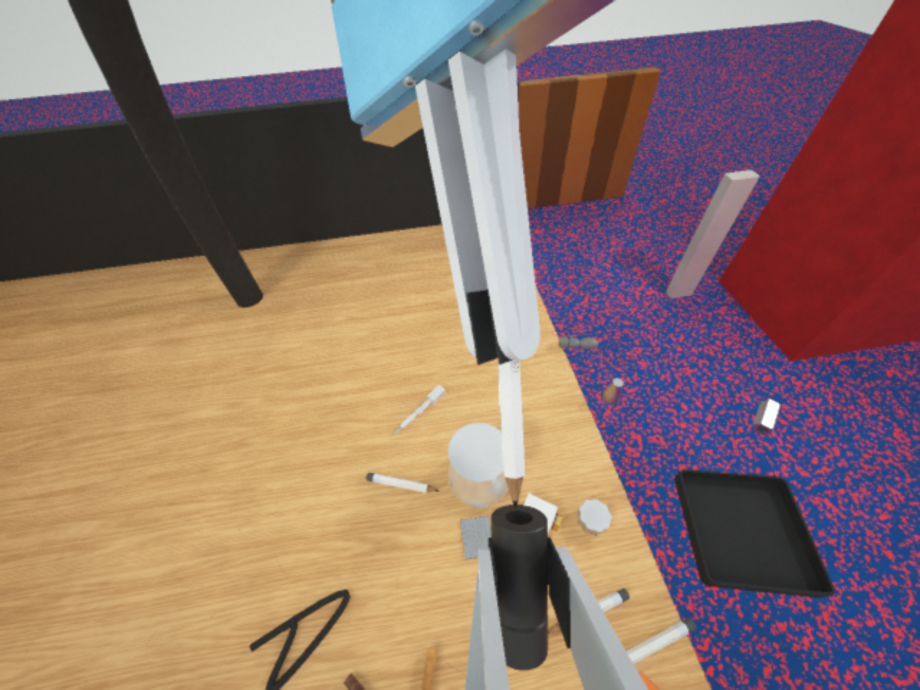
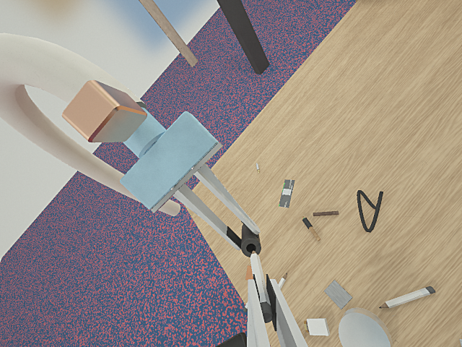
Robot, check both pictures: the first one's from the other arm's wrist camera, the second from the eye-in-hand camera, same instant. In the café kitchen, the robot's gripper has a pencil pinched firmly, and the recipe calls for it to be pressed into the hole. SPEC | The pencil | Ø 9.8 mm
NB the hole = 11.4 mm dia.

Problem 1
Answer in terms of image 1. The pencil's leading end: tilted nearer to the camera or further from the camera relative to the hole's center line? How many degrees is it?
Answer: Nearer, 2°
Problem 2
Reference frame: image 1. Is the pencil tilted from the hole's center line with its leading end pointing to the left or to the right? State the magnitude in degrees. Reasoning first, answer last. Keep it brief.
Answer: Leading end at [515, 507]
50 mm back along its center line: [509, 388]
If it were straight, that would be at [514, 388]
The difference has a component of 5.1 px to the left
At about 2.45 px/mm, that's 5.1 / 2.45 = 2.1 mm
Its back end leans asin(2.1 / 50) = 2° that way, so its leading end points to the right
=> Right, 2°
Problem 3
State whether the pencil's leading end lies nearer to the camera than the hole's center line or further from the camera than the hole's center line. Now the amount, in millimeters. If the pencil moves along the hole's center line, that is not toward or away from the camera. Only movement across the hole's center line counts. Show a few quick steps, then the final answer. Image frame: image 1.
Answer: Image 1: leading end at [515, 507], hole at [518, 517]
Image 2: leading end at [253, 250], hole at [251, 248]
Let g be the gap along the axis, d the offset away from image 1's camera, and s the offset to the right in image 1
s ≈ -1.3 mm
In image 1 it looks 3.6 mm out along the axis: 0.89 g + 0.46 d = 3.6
In image 2 it looks 2.2 mm across the axis (right is positive): 0.52 d - 0.85 s = 2.2
Solving: g = 3.0 mm, d = 2.1 mm
=> Further, 2.1 mm
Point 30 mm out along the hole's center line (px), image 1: [518, 445]
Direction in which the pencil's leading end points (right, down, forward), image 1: [0.05, 1.00, 0.02]
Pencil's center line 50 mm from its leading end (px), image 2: [258, 279]
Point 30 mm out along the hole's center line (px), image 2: [252, 263]
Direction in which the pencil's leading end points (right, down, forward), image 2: [0.02, -0.12, 0.99]
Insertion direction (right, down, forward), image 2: [0.07, -0.12, 0.99]
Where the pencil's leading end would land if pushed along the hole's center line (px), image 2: [253, 249]
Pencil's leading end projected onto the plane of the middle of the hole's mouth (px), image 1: [515, 514]
